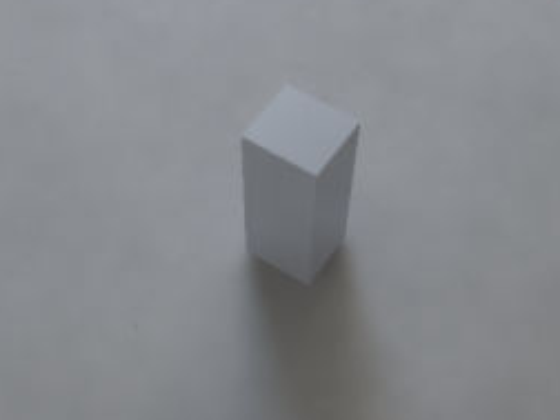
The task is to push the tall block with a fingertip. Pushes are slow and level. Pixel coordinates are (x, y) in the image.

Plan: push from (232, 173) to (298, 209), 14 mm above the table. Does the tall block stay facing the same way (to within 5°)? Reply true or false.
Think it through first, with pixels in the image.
In the image, it goes mostly right.
The center of mass is at (298, 191). Projected to the push's height, it's at (296, 223).
The push's line passes above the center of mass.
Pushing right, above the center of mass, turns it clockwise.
Answer: false
